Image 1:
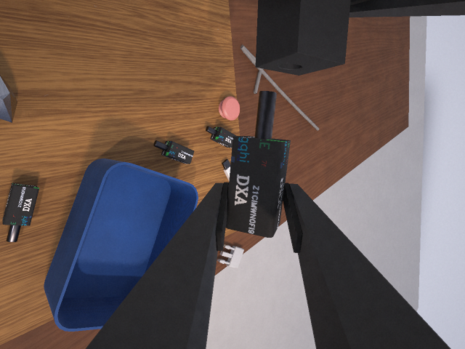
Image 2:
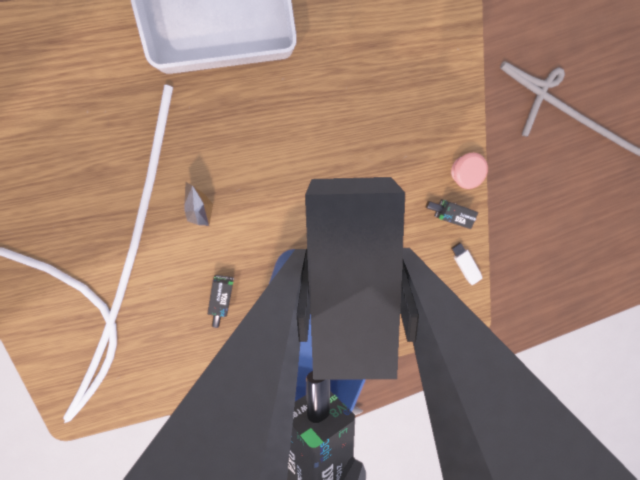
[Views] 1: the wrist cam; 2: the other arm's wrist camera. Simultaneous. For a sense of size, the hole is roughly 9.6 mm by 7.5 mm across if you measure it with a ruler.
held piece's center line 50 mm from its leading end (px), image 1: (254,216)
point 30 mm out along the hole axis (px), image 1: (285,143)
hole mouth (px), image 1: (290,66)
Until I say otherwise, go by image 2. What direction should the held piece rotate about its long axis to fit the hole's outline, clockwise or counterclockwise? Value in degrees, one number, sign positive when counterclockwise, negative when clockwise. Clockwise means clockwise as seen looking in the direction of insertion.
41
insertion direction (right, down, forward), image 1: [0.03, -0.99, -0.15]
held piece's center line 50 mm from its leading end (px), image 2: (319,475)
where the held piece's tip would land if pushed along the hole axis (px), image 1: (269,62)
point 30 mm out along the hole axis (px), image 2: (349,420)
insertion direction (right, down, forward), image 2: [-0.03, -0.95, -0.32]
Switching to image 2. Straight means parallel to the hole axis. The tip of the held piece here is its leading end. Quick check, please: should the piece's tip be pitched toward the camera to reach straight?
No
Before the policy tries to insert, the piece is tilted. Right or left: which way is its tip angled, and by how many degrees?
Right, 2 degrees
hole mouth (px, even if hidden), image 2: (348,348)
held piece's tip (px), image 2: (318,375)
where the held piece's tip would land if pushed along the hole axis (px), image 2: (317,348)
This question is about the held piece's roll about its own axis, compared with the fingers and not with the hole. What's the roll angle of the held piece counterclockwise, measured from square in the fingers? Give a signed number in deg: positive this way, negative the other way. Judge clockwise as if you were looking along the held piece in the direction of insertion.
16
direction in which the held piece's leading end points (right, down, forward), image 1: [0.09, -0.98, -0.19]
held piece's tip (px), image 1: (268,92)
